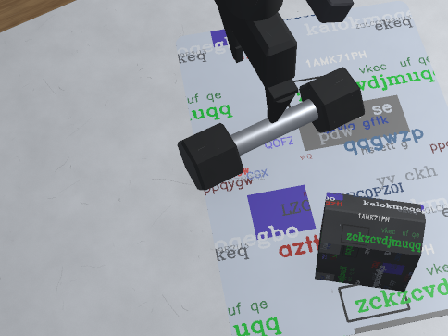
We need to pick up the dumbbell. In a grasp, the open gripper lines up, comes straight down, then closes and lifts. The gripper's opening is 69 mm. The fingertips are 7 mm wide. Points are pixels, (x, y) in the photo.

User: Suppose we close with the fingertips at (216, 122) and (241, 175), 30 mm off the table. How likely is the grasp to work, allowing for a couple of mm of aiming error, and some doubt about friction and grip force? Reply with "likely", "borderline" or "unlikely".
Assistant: unlikely
